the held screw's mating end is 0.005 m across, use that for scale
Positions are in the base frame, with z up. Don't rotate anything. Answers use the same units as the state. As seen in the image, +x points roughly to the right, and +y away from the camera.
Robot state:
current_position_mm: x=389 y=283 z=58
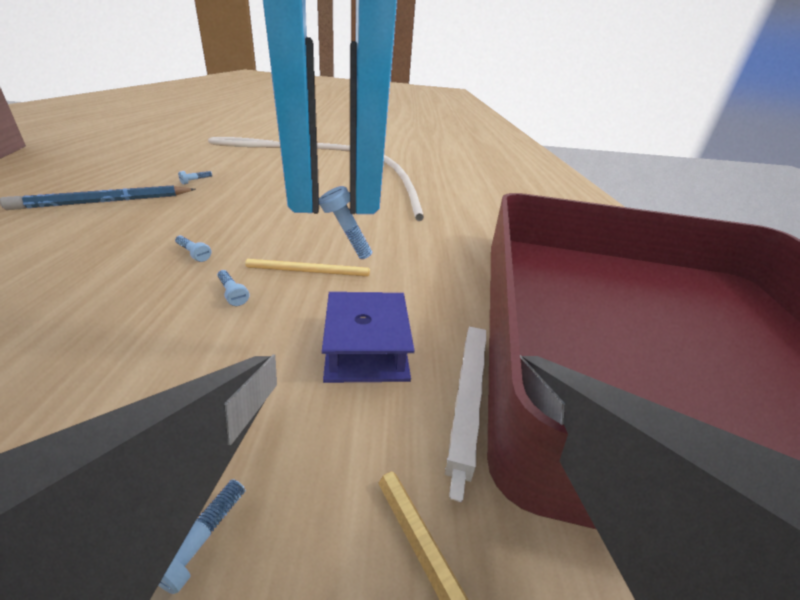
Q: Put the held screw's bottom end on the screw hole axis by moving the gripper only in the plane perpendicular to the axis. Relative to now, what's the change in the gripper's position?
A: x=0 y=2 z=0
